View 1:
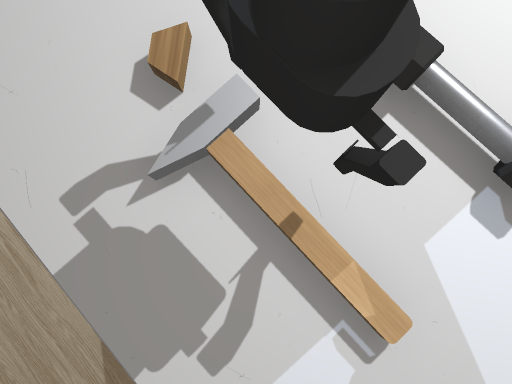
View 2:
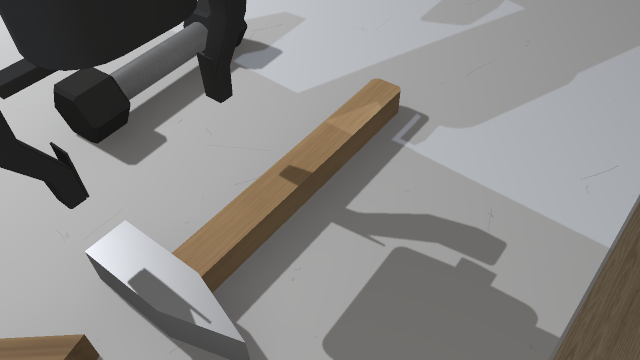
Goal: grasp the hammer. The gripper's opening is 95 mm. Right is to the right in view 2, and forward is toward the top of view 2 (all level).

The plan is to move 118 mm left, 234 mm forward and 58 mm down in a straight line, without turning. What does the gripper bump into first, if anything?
The dumbbell
